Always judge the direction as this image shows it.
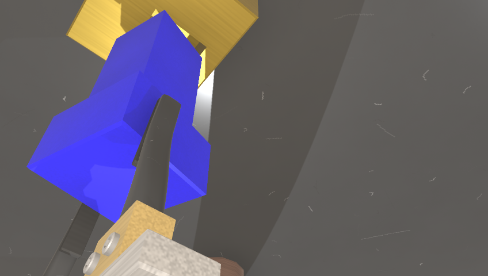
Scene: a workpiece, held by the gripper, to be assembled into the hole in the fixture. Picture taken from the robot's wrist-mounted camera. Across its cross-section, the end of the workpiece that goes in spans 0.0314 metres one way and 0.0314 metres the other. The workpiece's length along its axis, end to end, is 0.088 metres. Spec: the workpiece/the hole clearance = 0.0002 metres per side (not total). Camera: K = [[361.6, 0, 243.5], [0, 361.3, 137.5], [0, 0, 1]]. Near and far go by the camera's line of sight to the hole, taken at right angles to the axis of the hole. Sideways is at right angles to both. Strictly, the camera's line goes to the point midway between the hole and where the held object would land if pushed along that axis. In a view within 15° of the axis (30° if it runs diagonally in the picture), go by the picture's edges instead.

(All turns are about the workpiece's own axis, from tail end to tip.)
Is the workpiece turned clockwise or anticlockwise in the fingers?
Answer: Clockwise

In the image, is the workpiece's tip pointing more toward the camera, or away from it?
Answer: Away

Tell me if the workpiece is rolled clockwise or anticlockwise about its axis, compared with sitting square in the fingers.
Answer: Clockwise
